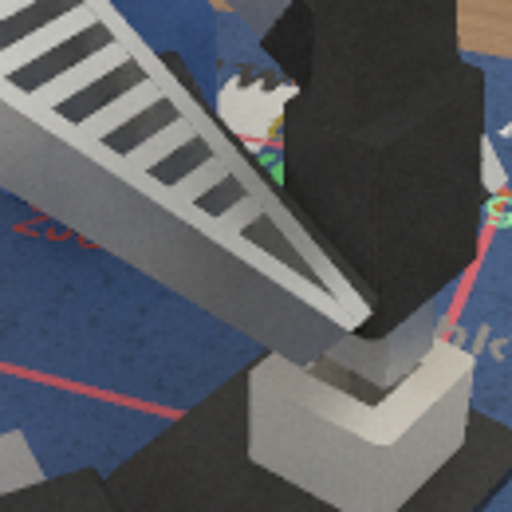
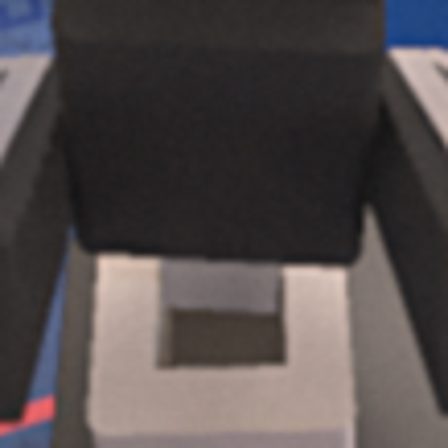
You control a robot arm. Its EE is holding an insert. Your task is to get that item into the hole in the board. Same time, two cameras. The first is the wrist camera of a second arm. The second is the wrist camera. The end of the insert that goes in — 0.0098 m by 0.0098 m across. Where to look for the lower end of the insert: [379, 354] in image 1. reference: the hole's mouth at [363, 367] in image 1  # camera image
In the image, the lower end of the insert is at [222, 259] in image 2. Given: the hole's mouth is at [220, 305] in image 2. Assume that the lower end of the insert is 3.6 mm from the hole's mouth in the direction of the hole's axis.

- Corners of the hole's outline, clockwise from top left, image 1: [304, 371], [353, 329], [422, 362], [374, 407]
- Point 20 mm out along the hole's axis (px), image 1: [371, 240]
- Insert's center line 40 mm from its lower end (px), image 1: [386, 82]
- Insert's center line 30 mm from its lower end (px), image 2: [222, 48]
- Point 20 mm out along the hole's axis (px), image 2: [206, 184]
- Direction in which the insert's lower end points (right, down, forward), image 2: [0.00, 0.70, 0.72]
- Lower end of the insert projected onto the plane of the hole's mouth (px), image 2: [224, 279]
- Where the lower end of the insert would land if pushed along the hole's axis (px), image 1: [377, 376]

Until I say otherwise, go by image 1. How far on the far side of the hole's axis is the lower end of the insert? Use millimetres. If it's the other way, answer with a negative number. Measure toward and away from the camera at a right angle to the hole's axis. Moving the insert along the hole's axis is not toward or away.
-1.6

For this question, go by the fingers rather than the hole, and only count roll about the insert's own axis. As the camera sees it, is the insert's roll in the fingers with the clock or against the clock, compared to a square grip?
with the clock

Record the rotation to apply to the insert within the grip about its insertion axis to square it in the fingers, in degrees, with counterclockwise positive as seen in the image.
+4°

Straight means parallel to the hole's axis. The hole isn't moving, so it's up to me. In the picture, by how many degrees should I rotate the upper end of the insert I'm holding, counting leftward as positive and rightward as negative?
-2°

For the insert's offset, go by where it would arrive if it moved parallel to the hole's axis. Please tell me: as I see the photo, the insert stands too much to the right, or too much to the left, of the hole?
Too much to the right

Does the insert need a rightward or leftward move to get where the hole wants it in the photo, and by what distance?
Leftward, 1.9 mm

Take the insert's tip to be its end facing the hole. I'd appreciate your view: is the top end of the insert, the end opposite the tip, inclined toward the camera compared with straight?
Yes

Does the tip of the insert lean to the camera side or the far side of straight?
It leans to the far side, by 3°.

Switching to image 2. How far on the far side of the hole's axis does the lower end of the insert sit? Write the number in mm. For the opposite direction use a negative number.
2.4

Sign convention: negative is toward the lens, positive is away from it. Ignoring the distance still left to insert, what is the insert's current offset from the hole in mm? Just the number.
2.4

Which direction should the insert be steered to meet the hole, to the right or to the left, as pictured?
It should be steered to the left.

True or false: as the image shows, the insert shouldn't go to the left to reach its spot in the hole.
False
